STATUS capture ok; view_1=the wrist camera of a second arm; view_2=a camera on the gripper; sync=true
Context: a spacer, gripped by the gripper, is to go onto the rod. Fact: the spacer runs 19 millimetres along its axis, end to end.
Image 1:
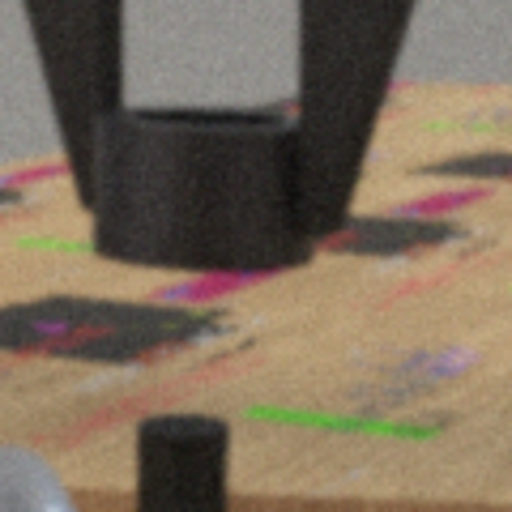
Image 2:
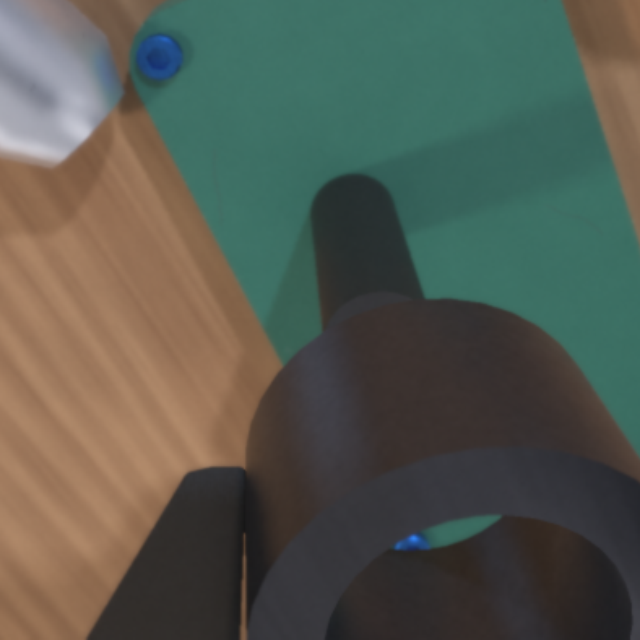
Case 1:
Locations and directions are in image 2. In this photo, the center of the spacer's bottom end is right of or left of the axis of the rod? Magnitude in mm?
1.6 mm right
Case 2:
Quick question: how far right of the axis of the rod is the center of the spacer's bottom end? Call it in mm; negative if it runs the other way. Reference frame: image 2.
1.6
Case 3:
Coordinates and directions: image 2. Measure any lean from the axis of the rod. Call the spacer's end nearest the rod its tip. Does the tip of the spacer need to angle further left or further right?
Further right
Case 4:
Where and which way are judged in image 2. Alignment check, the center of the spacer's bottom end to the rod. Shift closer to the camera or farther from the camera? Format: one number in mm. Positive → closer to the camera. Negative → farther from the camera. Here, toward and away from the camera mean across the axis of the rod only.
-3.6
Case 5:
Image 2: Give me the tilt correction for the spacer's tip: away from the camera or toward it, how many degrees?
Toward the camera, 2°
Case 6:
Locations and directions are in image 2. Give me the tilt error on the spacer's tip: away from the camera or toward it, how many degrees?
Away from the camera, 2°
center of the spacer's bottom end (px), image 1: (202, 254)
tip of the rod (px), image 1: (182, 424)
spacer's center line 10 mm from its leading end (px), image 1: (205, 183)
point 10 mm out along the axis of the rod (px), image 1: (182, 354)
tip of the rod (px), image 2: (379, 341)
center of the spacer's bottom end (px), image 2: (422, 455)
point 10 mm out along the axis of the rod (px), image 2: (391, 395)
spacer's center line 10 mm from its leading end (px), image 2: (448, 540)
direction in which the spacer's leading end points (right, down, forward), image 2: [-0.07, -0.33, 0.94]
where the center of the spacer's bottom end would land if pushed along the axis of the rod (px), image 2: (388, 311)
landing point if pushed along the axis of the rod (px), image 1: (202, 419)
